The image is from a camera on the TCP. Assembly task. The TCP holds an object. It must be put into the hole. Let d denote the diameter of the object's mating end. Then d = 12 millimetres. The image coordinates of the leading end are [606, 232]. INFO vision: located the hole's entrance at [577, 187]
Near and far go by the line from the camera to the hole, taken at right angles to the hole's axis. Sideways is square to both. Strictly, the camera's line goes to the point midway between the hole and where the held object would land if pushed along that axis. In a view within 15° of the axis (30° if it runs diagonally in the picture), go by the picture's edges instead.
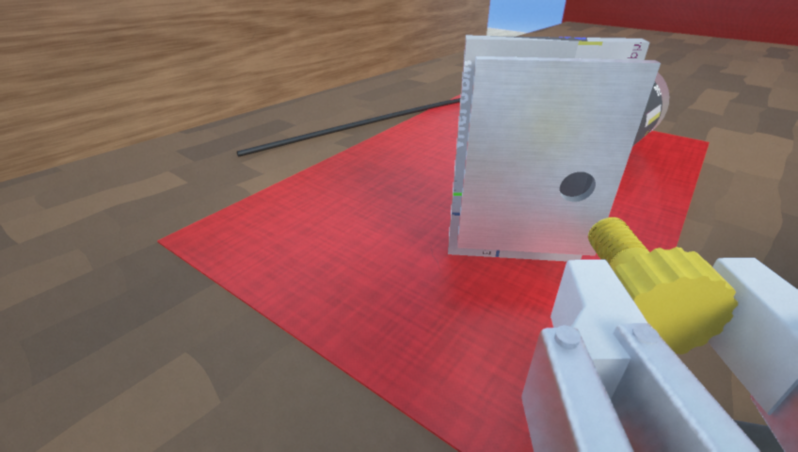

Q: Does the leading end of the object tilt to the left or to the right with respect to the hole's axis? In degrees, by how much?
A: Left, 5°
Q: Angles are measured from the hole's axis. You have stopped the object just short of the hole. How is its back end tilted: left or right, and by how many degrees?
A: Right, 5°
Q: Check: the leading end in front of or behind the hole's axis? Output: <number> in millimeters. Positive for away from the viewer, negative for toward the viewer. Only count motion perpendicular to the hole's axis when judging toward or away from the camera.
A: -4
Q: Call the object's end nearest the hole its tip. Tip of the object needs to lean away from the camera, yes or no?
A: Yes
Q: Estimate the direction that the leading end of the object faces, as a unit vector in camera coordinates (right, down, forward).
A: [-0.02, -0.57, 0.82]
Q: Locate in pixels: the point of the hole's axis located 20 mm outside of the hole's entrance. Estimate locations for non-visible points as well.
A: [592, 214]
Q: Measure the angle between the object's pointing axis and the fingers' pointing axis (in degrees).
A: 0°
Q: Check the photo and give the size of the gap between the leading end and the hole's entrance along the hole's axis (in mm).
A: 36 mm
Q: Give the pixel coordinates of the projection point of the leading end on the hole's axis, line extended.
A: [606, 241]
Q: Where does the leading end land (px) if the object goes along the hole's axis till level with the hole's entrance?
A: [576, 178]
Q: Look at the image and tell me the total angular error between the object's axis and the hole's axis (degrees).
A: 7°
